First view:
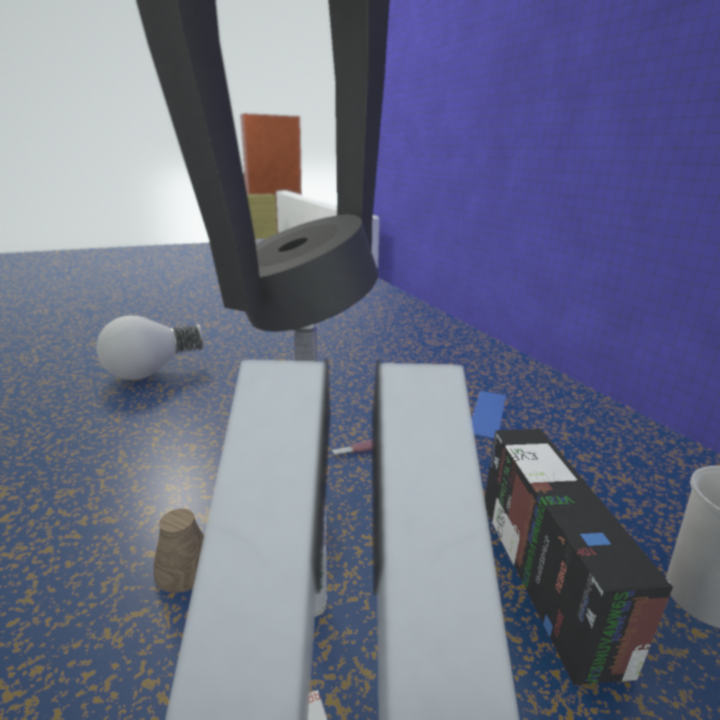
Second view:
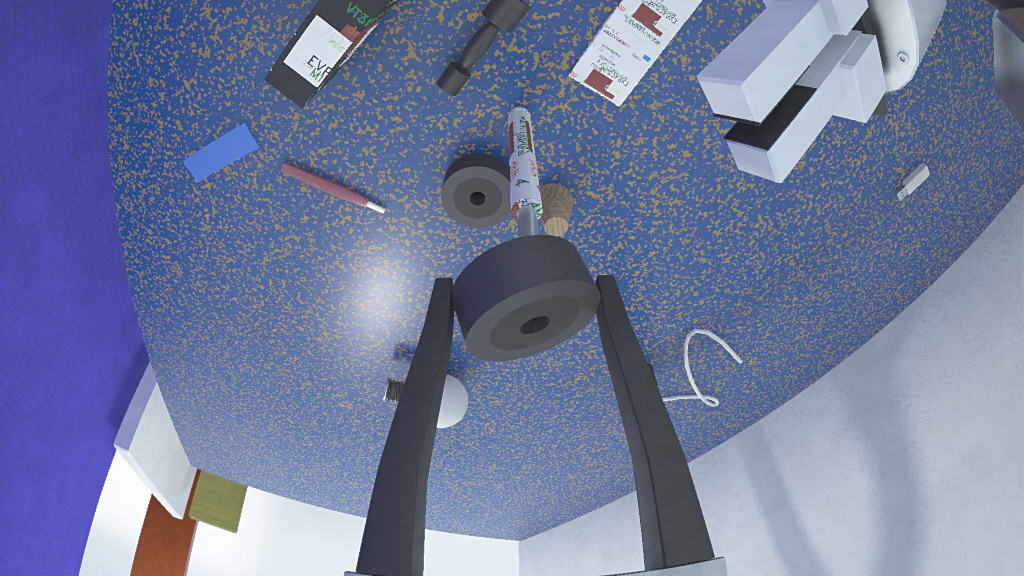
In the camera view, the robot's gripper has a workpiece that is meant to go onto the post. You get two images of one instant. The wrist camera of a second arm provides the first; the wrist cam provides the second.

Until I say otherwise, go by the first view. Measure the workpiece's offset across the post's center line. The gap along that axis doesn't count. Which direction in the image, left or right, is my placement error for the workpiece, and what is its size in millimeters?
Right, 3.3 mm
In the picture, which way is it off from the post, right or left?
right
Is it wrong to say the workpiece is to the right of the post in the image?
No
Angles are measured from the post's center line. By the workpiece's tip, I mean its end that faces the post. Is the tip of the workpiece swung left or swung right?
It's swung right.
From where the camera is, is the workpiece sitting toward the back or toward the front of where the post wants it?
back
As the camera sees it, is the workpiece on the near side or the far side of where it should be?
the far side
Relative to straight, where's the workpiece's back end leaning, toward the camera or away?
It's leaning toward the camera.
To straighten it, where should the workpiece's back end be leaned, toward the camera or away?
It should be leaned away from the camera.
